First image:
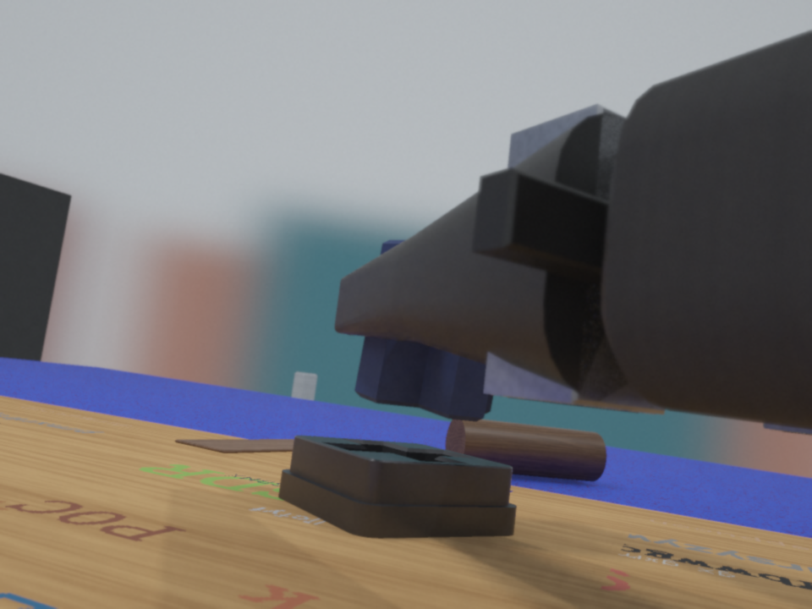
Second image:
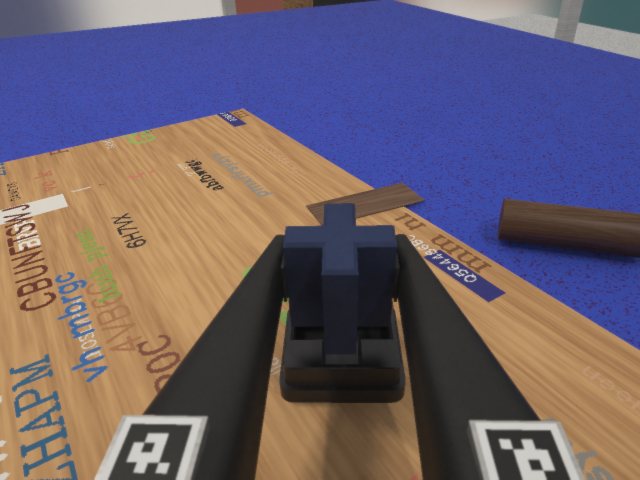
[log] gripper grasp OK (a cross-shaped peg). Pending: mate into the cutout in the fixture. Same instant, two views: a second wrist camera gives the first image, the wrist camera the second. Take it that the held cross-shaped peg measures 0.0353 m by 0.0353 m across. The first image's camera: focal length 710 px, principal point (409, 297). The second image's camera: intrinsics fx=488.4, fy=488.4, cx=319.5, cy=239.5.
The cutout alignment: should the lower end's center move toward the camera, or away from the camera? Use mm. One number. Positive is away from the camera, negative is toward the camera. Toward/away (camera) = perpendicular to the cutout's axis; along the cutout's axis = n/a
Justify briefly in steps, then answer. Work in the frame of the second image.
The second image: lower end at (340, 317), cutout at (341, 326)
The first image: lower end at (423, 406), cutout at (400, 450)
Let g be the gap along the axis, d the offset away from the second image's camera, and s the offset to the right in the second image
s ≈ -0.3 mm
In the second image it looks 3.2 mm out along the axis: 0.72 g + 0.69 d = 3.2
In the first image it looks 11.6 mm out along the axis: 1.0 g + 0.08 d + 0.05 s = 11.6
Solving: g = 12.3 mm, d = -8.2 mm
So: +8.2
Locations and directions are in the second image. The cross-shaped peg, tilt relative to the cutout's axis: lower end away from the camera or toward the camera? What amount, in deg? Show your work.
If it were straight, the cross-shaped peg would be seen about 47° from end-on
It's seen about 41° from end-on
Its top leans 47 - 41 = 6° toward the camera, so its lower end points away from the camera
So: Away, 6°
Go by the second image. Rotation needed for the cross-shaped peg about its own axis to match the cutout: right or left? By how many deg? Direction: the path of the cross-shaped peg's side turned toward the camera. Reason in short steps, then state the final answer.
Across its lower end, its midline runs from (295, 317) to (385, 317)
Matched to the cutout, that would run from (295, 317) to (385, 317)
So it's rolled about 0°
So: 0°
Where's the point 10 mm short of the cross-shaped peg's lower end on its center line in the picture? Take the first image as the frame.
(430, 367)
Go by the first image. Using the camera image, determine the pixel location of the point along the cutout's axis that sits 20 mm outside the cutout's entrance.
(410, 374)
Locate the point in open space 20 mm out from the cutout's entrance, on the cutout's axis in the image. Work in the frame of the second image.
(341, 286)
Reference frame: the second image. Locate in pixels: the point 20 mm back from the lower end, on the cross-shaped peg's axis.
(340, 278)
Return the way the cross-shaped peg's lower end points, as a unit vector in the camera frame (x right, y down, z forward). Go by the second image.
[0.03, 0.77, 0.64]
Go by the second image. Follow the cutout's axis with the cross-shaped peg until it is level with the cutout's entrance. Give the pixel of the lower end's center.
(340, 341)
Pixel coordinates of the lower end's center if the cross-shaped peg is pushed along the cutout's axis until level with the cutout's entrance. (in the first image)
(417, 455)
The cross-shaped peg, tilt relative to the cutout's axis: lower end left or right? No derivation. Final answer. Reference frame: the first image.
Left
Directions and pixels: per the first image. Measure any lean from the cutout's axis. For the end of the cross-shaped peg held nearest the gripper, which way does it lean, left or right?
right
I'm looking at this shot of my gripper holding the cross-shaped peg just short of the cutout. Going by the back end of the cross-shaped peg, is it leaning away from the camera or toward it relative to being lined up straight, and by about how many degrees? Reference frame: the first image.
Toward the camera, 5°
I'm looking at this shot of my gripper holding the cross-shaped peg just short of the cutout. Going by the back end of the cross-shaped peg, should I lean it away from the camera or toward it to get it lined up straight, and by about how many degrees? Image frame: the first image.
Away from the camera, 5°
